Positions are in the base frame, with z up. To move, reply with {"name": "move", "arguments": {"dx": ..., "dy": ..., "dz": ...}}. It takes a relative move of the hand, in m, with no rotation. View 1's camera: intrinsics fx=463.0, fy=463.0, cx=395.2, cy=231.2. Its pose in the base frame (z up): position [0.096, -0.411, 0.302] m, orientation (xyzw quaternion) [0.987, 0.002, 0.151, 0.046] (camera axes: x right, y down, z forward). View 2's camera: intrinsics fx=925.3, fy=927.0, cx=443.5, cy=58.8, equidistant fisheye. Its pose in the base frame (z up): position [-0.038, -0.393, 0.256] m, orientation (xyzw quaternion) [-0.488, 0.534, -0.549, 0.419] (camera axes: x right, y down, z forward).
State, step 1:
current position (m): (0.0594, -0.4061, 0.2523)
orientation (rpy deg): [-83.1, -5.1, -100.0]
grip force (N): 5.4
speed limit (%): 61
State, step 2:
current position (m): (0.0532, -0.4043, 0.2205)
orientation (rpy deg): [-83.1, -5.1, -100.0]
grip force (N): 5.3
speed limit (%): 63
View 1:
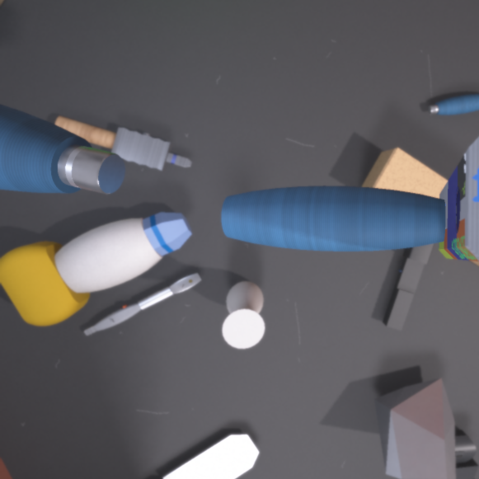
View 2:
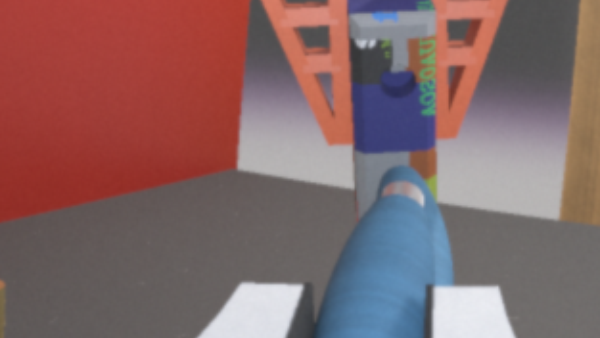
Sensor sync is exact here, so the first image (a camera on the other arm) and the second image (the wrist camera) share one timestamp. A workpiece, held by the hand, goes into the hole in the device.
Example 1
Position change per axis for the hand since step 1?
(-0.0062, 0.0018, -0.0318)
